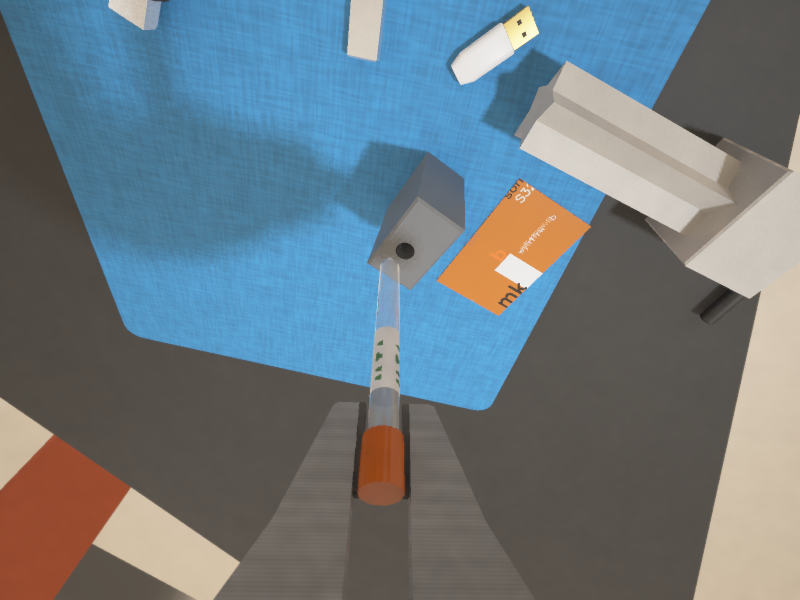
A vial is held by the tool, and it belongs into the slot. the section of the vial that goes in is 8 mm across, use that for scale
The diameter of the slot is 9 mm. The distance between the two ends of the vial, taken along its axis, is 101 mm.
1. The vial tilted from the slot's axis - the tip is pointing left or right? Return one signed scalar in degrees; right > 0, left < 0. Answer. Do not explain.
-7.0

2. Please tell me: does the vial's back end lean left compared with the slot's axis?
No

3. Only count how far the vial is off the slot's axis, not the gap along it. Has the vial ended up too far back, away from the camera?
No

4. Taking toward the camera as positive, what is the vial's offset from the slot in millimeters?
3.0 mm

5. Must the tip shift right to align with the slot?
Yes

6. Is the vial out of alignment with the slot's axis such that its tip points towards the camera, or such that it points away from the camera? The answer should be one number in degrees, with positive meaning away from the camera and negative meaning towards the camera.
3.7

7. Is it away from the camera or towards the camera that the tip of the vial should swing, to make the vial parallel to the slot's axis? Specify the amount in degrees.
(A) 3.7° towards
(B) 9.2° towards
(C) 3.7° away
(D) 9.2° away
A

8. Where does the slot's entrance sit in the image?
[405, 251]

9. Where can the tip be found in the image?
[390, 259]

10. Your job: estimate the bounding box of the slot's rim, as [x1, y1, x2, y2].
[395, 242, 414, 259]

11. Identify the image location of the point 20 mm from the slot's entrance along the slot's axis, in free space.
[399, 274]

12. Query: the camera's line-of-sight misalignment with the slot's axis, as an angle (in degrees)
30.8°

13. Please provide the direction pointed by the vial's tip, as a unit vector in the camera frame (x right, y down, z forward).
[0.00, -0.58, 0.81]

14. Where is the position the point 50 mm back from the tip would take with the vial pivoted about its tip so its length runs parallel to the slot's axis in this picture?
[366, 338]

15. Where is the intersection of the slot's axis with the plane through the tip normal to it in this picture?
[401, 268]

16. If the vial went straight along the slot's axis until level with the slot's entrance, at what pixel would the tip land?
[394, 242]
